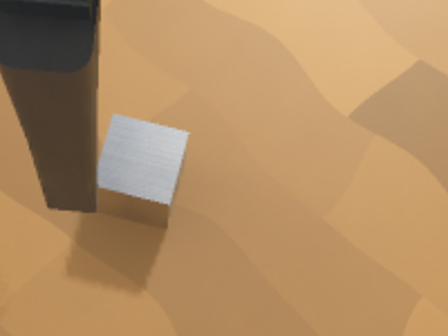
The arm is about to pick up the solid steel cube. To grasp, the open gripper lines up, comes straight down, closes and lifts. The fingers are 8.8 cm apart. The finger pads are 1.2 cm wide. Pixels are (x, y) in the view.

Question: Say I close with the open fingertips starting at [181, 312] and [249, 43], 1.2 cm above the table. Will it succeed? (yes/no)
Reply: no
